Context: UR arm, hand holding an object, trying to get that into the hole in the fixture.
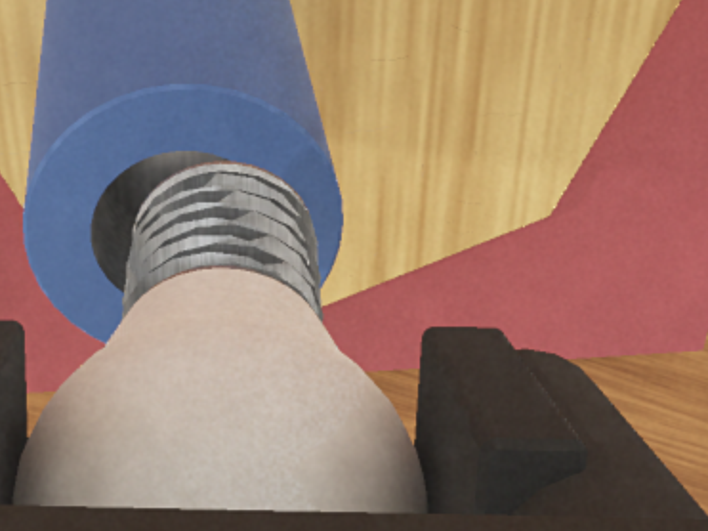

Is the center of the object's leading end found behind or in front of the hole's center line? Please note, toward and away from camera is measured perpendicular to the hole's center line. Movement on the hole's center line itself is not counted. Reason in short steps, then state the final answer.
Leading end at [223, 237], hole at [183, 234]
Gap along the axis ≈ 9.0 mm
Pushed straight in, it lands at [217, 187]
Its miss has a component of 43.4 px toward the viewer
Scale that way ≈ 8.86 px/mm
Offset = 43.4 / 8.86 = 4.9 mm
Answer: in front
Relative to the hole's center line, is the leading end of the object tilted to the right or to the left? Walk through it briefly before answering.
Leading end at [223, 237]
30 mm back along its center line: [219, 466]
If it were straight, that would be at [249, 457]
The difference has a component of 30.9 px to the left
At about 13.69 px/mm, that's 30.9 / 13.69 = 2.3 mm
Its back end leans asin(2.3 / 30) = 4° that way, so its leading end points to the right
Answer: right
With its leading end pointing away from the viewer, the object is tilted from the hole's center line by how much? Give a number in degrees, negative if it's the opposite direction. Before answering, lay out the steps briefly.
Leading end at [223, 237]
30 mm back along its center line: [219, 466]
If it were straight, that would be at [249, 457]
The difference has a component of 6.7 px away from the viewer
At about 10.15 px/mm, that's 6.7 / 10.15 = 0.7 mm
Its back end leans asin(0.7 / 30) = 1° that way, so its leading end points toward the viewer
Answer: -1
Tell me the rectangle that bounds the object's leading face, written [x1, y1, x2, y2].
[139, 163, 307, 304]
